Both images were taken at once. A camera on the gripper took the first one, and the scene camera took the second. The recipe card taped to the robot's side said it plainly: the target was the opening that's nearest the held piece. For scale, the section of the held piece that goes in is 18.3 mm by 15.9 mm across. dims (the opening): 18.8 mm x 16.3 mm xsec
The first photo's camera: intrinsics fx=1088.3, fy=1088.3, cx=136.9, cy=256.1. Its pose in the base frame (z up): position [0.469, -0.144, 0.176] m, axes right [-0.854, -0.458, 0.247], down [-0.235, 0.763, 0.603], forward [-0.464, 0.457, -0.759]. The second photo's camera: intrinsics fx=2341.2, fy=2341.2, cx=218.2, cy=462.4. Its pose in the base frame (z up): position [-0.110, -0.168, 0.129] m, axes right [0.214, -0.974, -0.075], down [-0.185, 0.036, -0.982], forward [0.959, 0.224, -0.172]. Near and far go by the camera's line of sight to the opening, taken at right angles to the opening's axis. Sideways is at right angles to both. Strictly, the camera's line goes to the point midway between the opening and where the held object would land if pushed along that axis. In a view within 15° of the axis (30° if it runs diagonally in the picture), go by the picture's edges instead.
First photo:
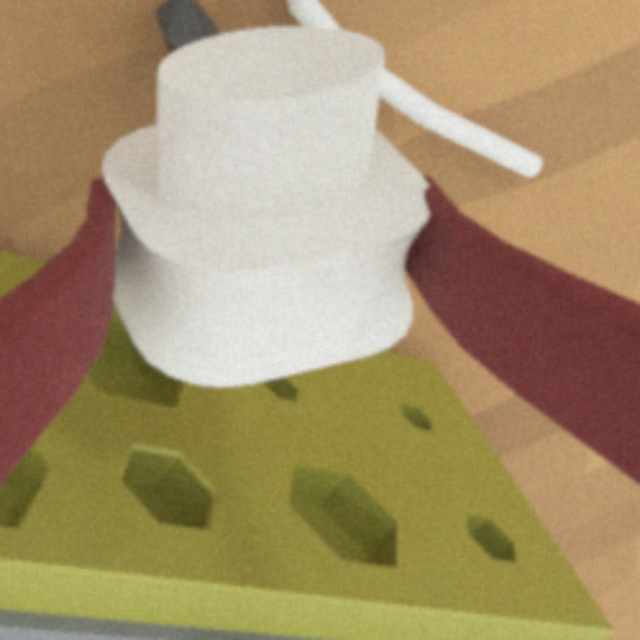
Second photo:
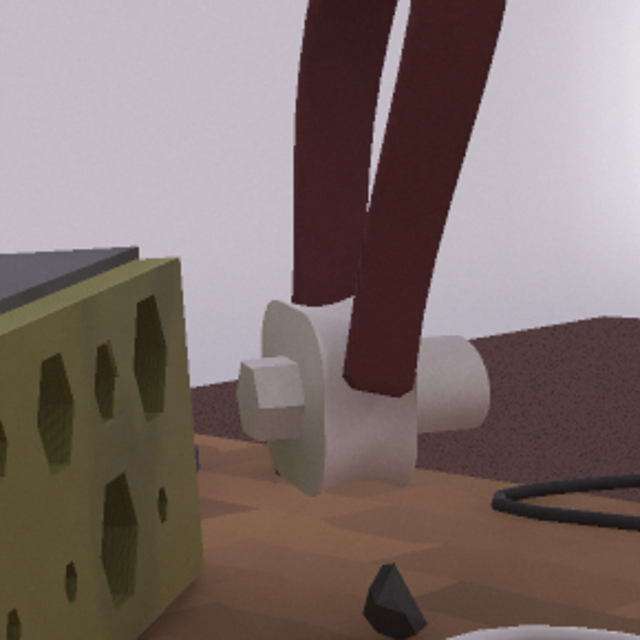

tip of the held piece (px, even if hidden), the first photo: (252, 335)
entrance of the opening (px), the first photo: (170, 485)
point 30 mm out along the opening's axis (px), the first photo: (260, 358)
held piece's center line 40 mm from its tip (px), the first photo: (268, 117)
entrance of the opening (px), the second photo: (106, 384)
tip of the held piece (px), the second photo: (247, 400)
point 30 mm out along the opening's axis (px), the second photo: (243, 377)
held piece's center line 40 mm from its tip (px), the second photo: (425, 384)
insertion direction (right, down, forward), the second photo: [-0.97, 0.04, 0.22]
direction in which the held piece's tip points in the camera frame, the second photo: [-0.96, 0.09, -0.26]
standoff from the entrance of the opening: 30.5 mm
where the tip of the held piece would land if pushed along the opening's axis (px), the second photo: (108, 406)
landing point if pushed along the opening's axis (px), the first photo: (162, 464)

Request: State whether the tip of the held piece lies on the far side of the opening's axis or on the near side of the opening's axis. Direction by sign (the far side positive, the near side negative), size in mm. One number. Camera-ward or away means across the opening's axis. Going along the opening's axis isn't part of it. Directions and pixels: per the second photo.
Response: +0.7

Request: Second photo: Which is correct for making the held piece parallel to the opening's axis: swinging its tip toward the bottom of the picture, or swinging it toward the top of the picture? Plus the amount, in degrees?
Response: up, 2°

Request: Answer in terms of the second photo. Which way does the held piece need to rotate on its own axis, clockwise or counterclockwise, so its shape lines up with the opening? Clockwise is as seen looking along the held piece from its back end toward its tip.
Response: clockwise

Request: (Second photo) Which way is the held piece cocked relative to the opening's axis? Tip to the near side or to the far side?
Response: near side
